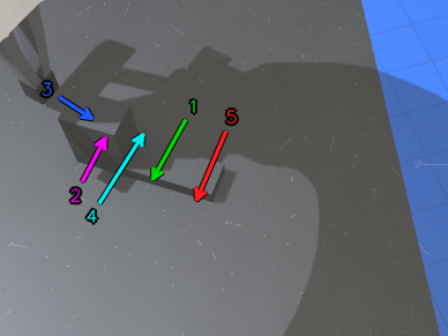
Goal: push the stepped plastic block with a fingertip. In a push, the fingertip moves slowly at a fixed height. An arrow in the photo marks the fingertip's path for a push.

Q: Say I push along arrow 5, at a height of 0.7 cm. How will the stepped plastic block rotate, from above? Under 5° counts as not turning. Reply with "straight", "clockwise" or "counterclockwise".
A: clockwise
